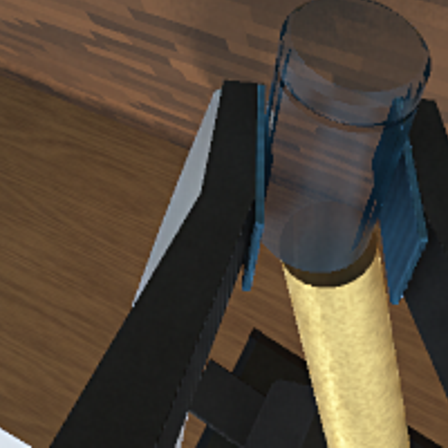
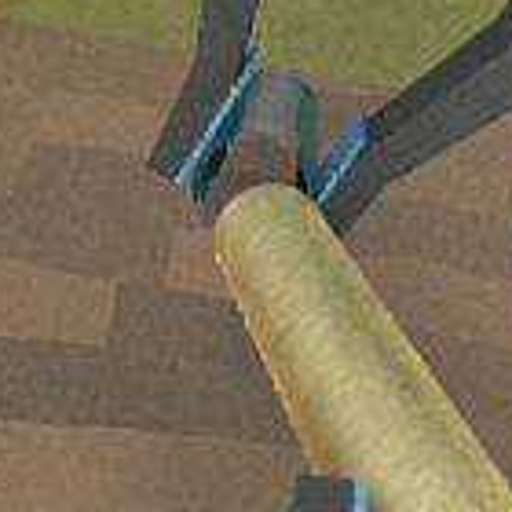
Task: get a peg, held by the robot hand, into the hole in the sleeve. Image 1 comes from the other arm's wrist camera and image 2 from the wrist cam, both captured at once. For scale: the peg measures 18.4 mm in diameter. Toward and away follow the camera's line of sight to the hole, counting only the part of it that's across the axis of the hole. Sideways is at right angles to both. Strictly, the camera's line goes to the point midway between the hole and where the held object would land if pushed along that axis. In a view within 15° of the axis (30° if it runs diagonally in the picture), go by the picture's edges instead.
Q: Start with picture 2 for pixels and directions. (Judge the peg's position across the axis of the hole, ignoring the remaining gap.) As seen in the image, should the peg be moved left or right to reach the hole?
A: Left
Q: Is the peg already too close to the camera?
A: No
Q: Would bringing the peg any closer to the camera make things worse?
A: No
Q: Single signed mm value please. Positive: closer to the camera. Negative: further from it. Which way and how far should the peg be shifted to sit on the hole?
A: 2.8
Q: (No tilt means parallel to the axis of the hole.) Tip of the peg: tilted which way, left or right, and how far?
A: 18° to the left
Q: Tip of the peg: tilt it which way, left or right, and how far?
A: 18° to the right
